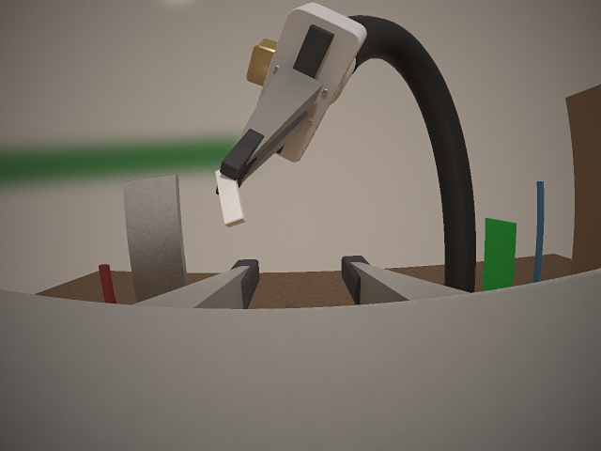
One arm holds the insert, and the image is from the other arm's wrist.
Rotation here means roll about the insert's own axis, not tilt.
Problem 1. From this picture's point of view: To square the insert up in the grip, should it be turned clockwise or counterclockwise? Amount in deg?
clockwise, 30 deg
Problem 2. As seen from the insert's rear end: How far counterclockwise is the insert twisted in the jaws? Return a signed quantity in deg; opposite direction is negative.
-30
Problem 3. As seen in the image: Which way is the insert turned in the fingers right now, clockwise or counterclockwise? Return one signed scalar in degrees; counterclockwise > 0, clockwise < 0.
30
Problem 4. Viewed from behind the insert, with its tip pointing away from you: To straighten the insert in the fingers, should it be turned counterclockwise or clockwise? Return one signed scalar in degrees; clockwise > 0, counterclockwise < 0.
-30
